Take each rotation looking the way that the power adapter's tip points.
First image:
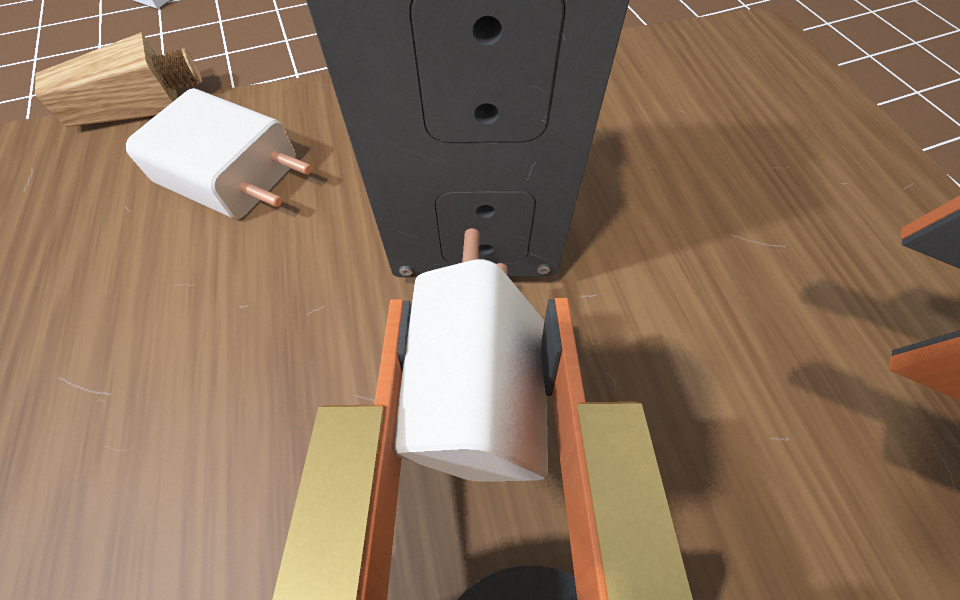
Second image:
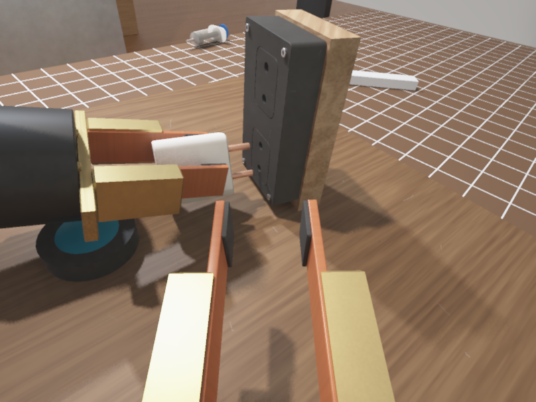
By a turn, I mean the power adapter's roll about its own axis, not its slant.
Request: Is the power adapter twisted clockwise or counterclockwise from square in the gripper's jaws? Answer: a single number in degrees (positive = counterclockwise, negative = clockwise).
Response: 27
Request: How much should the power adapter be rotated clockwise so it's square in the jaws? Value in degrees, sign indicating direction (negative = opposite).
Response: 27
